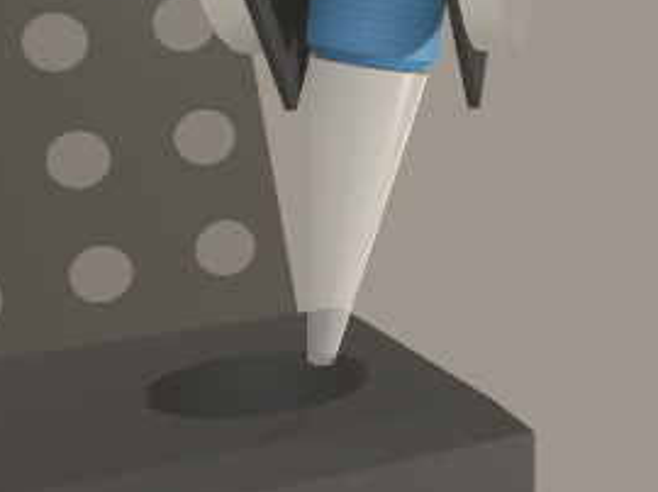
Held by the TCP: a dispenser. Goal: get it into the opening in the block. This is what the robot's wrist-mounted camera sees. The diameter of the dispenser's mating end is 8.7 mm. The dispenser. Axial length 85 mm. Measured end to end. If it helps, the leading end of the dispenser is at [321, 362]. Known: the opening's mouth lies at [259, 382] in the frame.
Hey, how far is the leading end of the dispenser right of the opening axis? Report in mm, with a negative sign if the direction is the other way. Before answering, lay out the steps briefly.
Tip at [321, 362], opening at [259, 382]
Gap along the axis ≈ 2.6 mm
Pushed straight in, it lands at [322, 396]
Its miss has a component of 62.4 px right
Scale that way ≈ 14.12 px/mm
Offset = 62.4 / 14.12 = 4.4 mm
So: 4.4

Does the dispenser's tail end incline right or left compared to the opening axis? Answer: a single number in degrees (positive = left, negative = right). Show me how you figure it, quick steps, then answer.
Tip at [321, 362]
20 mm back along its center line: [363, 94]
If it were straight, that would be at [313, 91]
The difference has a component of 50.3 px right
At about 14.33 px/mm, that's 50.3 / 14.33 = 3.5 mm
Its tail end leans asin(3.5 / 20) = 10° that way, so its tip points left
So: -10

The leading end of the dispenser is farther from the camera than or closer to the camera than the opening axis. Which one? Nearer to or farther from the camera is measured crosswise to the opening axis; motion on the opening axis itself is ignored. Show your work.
Tip at [321, 362], opening at [259, 382]
Gap along the axis ≈ 2.6 mm
Pushed straight in, it lands at [322, 396]
Its miss has a component of 20.8 px closer to the camera
Scale that way ≈ 3.92 px/mm
Offset = 20.8 / 3.92 = 5.3 mm
So: closer
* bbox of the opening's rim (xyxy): [141, 351, 371, 418]
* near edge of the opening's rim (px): [257, 416]
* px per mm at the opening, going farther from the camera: 3.8
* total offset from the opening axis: 6.9 mm
